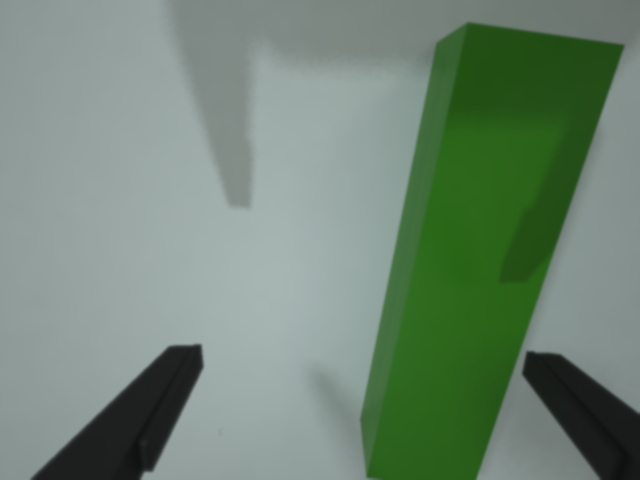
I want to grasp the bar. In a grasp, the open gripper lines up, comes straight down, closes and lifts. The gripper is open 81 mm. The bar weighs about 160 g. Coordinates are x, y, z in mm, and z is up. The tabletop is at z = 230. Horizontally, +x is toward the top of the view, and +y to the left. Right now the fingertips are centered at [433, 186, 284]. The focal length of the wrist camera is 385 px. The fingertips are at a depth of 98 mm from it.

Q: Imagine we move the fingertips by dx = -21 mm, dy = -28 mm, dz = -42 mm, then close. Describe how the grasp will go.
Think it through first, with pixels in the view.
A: Open fingertips: [317, 338] and [535, 342]
Their height above the table: 13 mm
Way in: clear.
The fingers overlap it by 16 mm from their tips.
Width at the pads: 41 mm
Once gripped, the pads press on it about 10° from head-on.
Weight: about 160 g
Center of mass: [456, 283], 24 mm horizontally from the middle of where it's gripped
The pads can hold that.
Answer: It's held firmly, and lifts cleanly.

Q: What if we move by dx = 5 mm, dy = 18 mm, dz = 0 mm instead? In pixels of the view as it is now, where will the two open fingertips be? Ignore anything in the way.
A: [131, 338] and [454, 345]

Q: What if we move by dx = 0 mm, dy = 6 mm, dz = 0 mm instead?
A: [181, 354] and [500, 361]
